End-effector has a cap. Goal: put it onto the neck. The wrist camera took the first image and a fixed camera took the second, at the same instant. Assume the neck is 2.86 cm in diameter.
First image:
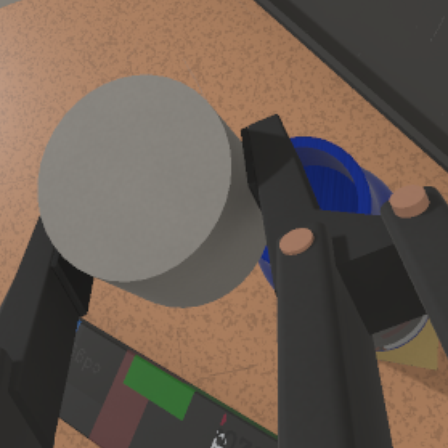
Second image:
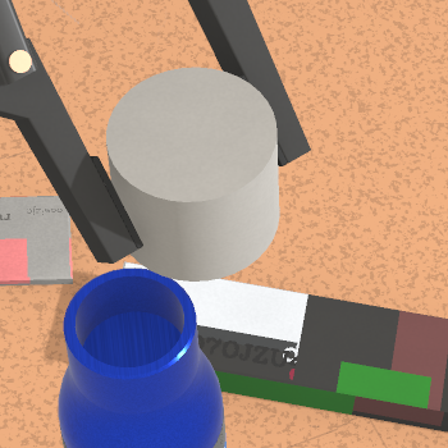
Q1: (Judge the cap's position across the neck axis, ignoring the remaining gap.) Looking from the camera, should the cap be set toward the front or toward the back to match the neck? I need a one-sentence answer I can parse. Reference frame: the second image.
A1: It should be set toward the front.
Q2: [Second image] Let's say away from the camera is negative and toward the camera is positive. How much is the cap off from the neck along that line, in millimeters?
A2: -10 mm
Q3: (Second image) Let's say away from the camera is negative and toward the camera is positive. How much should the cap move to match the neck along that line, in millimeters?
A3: +10 mm
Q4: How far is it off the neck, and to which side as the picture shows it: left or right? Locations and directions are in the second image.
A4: 17 mm to the right
